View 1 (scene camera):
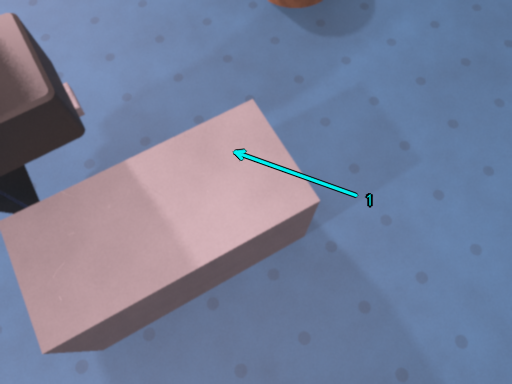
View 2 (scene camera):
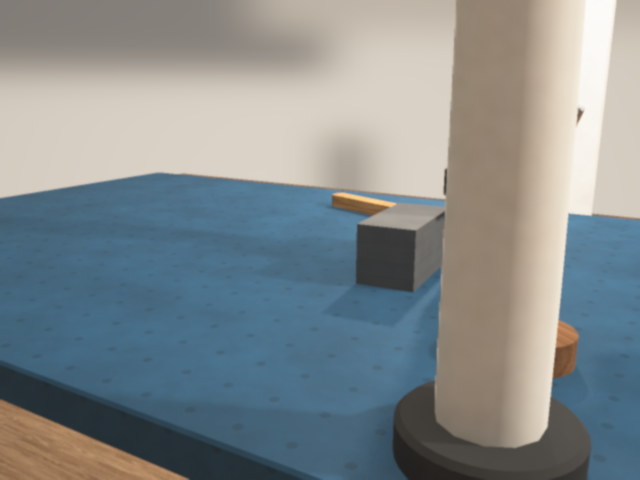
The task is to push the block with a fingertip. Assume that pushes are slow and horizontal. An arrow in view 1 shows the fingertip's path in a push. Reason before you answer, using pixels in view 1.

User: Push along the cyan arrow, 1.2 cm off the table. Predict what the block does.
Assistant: Center of mass: (174, 230)
Path: (355, 195) to (235, 152)
Looking along the push, its line passes 5.3 cm right of the center of mass.
Pushing on the right turns it counterclockwise.
Answer: It slides, and turns counterclockwise by about 25° (seen from above).
